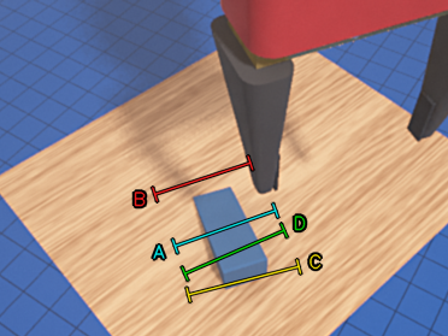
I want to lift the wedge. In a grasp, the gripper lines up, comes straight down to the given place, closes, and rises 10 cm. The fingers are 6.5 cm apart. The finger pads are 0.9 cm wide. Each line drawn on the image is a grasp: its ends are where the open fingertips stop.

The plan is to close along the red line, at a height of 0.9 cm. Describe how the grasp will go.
The fingers miss it, and close on air.
